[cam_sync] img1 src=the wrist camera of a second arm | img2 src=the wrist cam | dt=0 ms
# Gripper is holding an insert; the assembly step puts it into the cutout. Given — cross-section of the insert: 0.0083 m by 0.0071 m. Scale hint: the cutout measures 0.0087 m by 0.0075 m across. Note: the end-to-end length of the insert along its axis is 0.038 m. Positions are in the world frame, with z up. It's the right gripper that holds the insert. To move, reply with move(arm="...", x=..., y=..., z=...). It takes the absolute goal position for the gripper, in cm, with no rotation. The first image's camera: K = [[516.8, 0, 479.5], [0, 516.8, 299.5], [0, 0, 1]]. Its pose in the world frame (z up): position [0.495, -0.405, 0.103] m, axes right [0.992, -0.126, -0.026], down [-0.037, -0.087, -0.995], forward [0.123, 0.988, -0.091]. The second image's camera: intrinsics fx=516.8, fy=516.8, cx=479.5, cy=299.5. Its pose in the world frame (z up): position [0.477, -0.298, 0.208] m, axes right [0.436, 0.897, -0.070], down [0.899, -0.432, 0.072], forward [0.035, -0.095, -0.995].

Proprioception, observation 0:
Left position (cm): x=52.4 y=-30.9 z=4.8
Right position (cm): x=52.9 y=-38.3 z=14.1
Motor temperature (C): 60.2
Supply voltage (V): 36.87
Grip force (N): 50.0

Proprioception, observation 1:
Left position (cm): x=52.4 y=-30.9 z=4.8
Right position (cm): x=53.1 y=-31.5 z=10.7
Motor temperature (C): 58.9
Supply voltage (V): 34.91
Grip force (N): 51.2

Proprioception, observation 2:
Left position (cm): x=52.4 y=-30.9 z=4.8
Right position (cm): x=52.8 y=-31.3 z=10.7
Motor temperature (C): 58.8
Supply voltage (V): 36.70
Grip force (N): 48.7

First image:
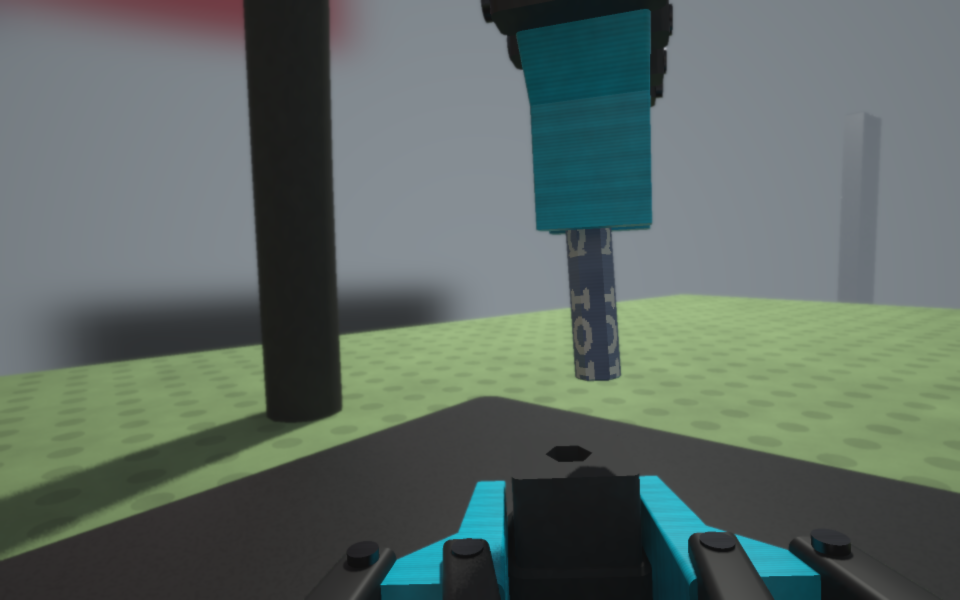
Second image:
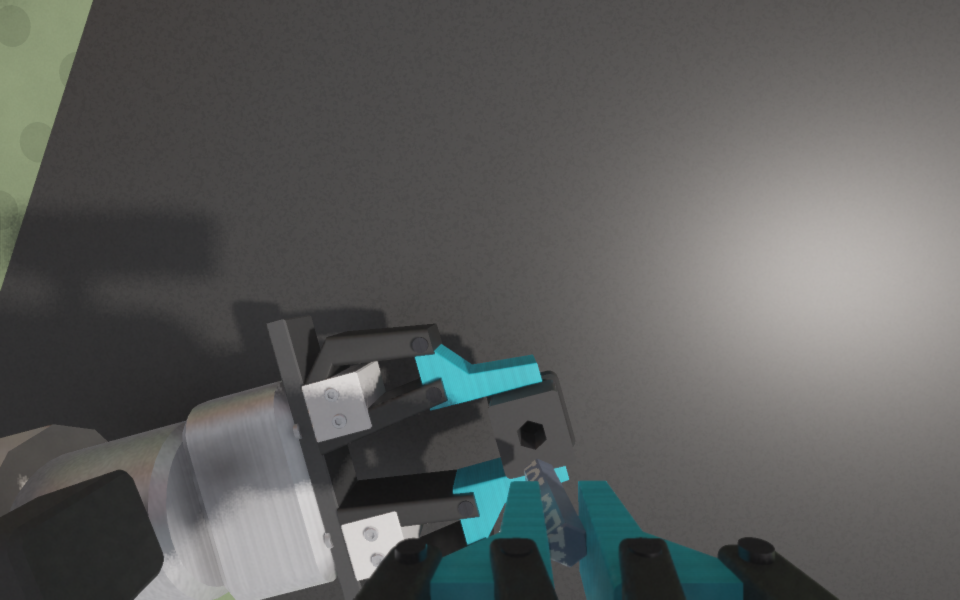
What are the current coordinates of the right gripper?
x=52.8 y=-31.3 z=10.7
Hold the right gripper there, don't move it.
move(arm="right", x=52.8, y=-31.3, z=10.7)
